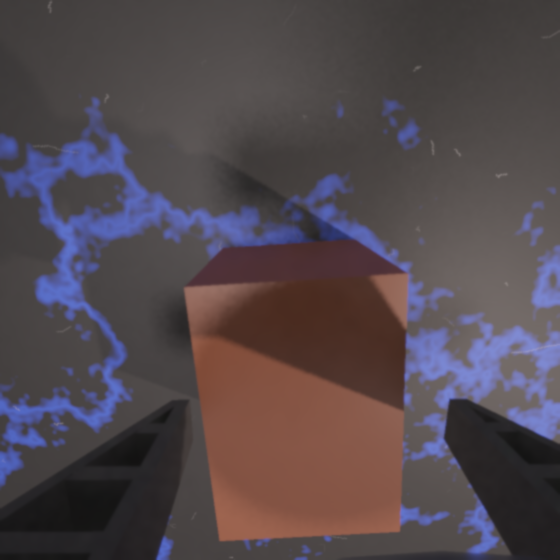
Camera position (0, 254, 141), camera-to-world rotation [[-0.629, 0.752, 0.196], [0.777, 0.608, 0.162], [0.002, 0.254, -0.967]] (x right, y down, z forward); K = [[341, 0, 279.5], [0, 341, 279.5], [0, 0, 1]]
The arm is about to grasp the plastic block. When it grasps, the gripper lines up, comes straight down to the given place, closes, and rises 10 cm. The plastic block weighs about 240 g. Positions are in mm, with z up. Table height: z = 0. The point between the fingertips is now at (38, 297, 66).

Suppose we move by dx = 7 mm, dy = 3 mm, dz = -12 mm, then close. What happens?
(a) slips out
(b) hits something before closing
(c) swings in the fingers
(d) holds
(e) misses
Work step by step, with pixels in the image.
Open fingertips: (196, 414) and (417, 413)
Their height above the table: 54 mm
Way in: clear.
The fingers overlap it by 6 mm from their tips.
Width at the pads: 55 mm
Once gripped, the pads press on it head-on.
Weight: about 240 g
Center of mass: (297, 367), 2 mm horizontally from the middle of where it's gripped
The pads can hold that.
Answer: d

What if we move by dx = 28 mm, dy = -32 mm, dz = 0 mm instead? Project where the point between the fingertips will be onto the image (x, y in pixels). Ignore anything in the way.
(153, 425)

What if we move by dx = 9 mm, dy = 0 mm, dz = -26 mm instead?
(292, 387)

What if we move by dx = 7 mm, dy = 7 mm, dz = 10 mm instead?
(326, 482)

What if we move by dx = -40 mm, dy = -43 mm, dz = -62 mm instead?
(284, 185)
